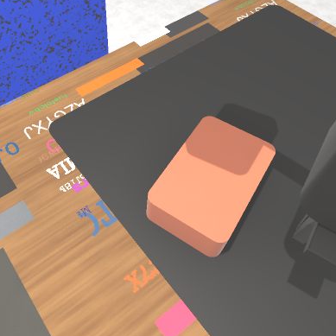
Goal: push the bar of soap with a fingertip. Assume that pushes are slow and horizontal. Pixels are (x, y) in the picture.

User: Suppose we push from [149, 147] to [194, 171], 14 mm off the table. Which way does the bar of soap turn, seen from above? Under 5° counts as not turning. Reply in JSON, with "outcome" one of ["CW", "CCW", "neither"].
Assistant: {"outcome": "neither"}
